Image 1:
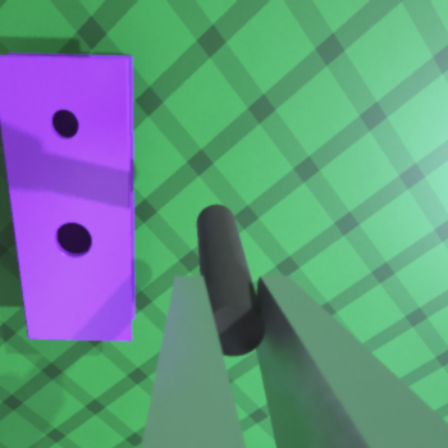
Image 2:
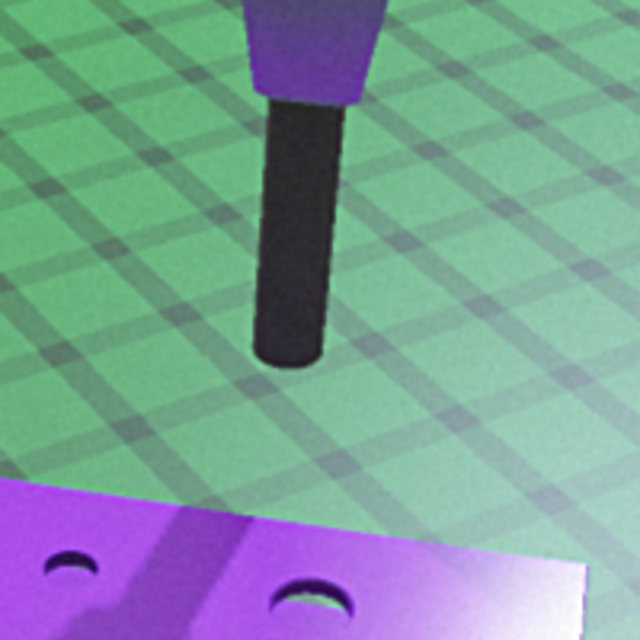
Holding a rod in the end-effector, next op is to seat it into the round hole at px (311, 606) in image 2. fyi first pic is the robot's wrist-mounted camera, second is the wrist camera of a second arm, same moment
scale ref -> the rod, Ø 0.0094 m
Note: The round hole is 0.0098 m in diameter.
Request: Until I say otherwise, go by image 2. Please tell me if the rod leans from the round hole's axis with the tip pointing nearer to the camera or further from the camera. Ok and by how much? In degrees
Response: 1° further

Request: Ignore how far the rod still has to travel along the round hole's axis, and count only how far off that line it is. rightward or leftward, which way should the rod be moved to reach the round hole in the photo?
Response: rightward

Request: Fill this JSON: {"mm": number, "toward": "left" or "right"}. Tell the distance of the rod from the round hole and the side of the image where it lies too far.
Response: {"mm": 6, "toward": "left"}

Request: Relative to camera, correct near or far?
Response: Near

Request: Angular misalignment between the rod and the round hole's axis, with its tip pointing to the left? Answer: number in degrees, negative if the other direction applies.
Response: 0
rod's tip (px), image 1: (215, 223)
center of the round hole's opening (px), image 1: (72, 240)
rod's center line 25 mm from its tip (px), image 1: (223, 264)
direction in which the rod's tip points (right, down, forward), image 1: [0.03, -0.48, 0.88]
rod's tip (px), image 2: (287, 348)
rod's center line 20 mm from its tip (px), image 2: (297, 217)
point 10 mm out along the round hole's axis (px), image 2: (318, 543)
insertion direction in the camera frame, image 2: [-0.02, 0.73, 0.68]
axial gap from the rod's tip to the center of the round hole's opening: 11 mm
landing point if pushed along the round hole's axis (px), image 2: (282, 413)
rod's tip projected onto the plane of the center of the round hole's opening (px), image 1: (212, 209)
